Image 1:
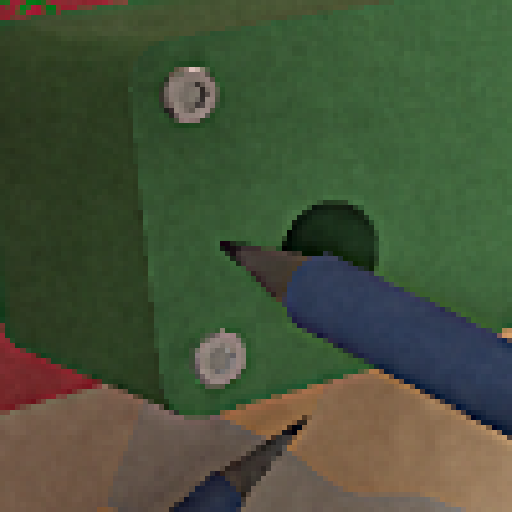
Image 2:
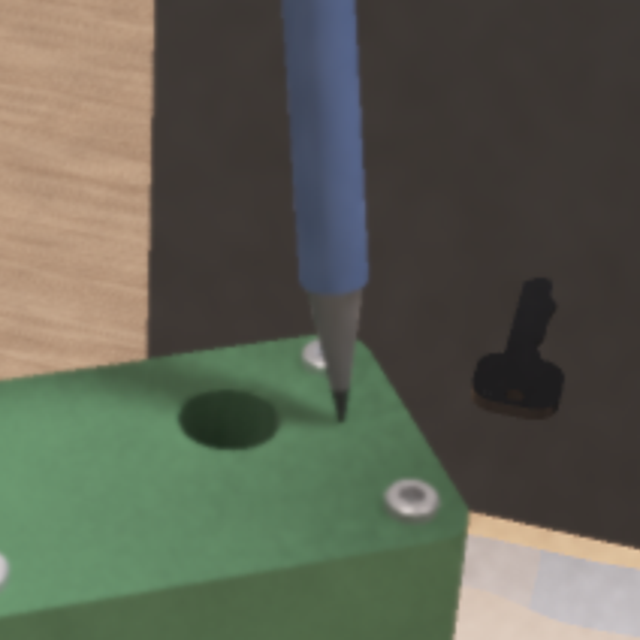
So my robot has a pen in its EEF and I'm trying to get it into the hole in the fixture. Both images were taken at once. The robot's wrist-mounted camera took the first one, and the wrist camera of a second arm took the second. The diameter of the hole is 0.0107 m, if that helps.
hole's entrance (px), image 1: (330, 255)
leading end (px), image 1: (222, 243)
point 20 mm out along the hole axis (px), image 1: (437, 282)
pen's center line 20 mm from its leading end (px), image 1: (340, 302)
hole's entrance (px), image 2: (228, 417)
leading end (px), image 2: (341, 421)
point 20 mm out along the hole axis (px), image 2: (236, 257)
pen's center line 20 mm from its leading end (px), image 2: (332, 248)
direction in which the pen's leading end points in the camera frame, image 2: [0.07, 0.92, 0.39]
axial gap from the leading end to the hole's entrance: 0 mm
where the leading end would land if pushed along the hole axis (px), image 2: (341, 422)
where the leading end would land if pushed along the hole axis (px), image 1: (221, 243)
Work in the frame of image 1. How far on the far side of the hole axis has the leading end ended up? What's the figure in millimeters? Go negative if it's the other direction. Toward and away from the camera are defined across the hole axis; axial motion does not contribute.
-12
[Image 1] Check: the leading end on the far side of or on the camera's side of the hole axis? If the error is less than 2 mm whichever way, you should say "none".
camera's side
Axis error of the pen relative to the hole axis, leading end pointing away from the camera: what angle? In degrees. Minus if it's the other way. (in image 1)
-7.4
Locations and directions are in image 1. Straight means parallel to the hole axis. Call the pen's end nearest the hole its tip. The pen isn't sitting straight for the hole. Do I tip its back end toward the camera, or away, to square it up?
Toward
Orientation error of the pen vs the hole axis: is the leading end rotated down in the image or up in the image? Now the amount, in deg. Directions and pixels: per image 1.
6.8° up
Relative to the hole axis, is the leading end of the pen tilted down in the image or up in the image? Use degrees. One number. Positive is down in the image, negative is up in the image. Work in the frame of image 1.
-6.8
